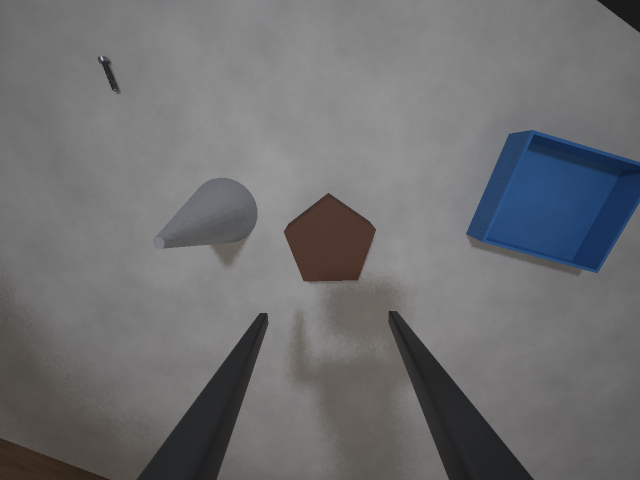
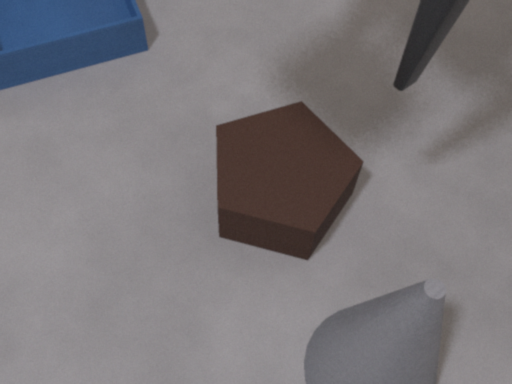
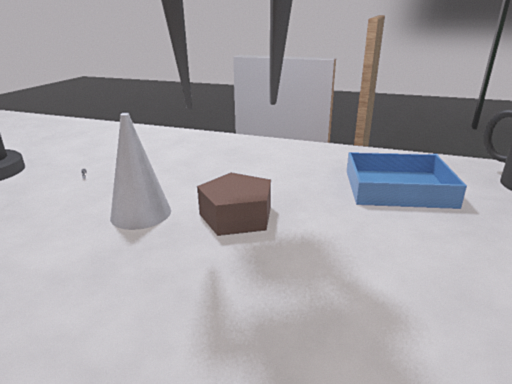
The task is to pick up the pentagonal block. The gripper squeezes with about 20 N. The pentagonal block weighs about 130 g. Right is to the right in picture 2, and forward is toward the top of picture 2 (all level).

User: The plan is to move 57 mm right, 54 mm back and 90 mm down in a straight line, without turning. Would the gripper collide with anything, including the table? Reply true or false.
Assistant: false
